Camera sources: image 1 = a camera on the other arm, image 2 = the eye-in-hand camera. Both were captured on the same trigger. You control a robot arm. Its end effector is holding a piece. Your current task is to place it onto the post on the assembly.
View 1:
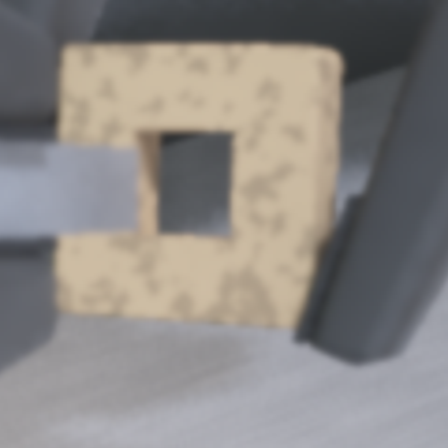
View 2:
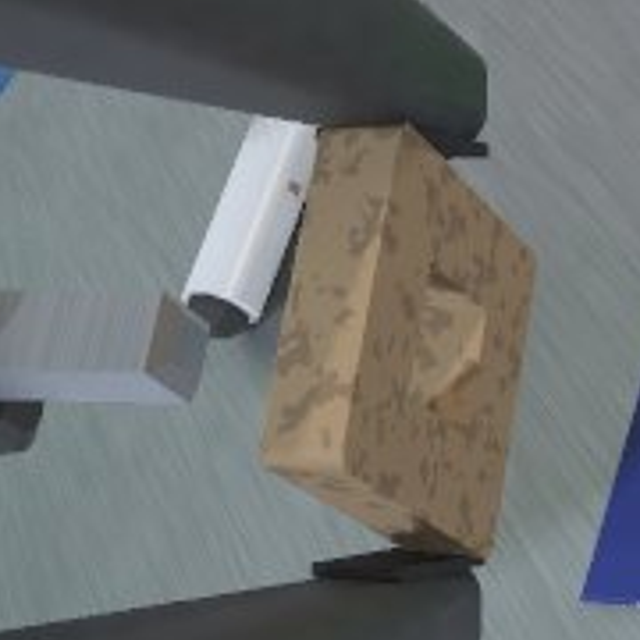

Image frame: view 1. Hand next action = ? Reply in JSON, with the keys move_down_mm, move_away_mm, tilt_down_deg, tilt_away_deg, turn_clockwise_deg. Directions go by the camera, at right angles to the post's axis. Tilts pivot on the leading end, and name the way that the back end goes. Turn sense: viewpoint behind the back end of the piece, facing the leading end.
{"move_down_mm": 0.6, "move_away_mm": 0.3, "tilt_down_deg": 0, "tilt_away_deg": 0, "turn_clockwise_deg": 2}

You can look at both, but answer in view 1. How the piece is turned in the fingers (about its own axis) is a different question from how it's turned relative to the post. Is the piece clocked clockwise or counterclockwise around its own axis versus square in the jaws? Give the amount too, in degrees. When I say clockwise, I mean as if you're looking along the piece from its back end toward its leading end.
Clockwise, 20°
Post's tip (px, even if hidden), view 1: [106, 189]
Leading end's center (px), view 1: [181, 183]
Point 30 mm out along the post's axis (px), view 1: [228, 189]
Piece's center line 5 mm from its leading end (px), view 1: [200, 183]
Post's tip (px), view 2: [191, 347]
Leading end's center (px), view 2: [369, 350]
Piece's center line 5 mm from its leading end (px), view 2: [428, 350]
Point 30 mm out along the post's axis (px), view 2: [534, 350]
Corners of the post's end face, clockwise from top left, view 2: [182, 312], [210, 332], [199, 382], [171, 362]
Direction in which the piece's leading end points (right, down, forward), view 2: [-0.90, -0.02, 0.43]
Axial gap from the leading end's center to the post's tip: 16.6 mm
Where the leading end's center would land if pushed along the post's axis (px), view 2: [186, 348]
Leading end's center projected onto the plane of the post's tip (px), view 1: [110, 182]
